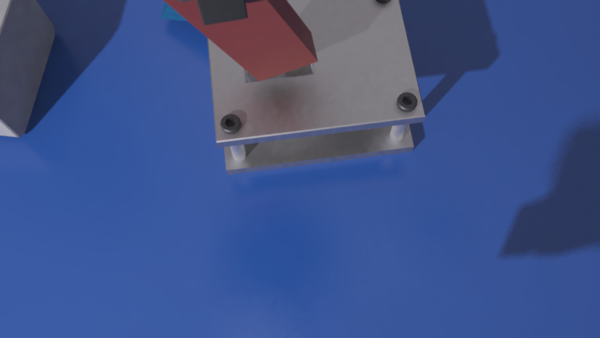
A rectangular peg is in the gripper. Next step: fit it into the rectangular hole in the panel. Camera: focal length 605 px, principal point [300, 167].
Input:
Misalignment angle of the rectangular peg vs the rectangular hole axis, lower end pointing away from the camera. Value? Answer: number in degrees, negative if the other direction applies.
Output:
8
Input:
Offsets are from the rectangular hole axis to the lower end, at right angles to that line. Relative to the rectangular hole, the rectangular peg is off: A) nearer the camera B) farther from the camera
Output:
A
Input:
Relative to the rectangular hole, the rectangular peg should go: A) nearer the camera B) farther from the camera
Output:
B
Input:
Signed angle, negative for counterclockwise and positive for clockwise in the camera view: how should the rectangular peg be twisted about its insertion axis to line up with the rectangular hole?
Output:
3°
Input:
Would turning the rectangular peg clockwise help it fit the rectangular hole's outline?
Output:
Yes.
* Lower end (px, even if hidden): [286, 58]
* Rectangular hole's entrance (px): [278, 60]
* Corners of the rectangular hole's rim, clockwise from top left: [244, 49], [308, 41], [313, 72], [248, 80]
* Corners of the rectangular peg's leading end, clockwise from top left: [259, 56], [309, 38], [314, 60], [263, 78]
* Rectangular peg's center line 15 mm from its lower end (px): [269, 40]
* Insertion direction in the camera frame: [0.02, 0.37, 0.93]
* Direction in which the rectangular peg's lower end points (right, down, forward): [0.33, 0.20, 0.92]
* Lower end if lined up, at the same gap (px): [277, 44]
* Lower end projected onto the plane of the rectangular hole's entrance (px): [287, 74]
